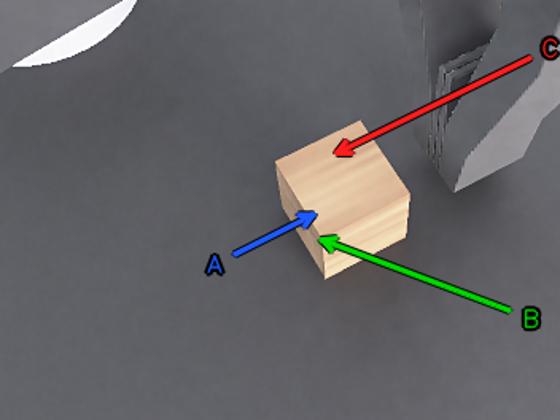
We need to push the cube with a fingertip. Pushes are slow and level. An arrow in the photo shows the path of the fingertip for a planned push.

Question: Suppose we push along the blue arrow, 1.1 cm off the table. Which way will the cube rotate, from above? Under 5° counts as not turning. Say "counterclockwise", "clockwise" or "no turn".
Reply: no turn
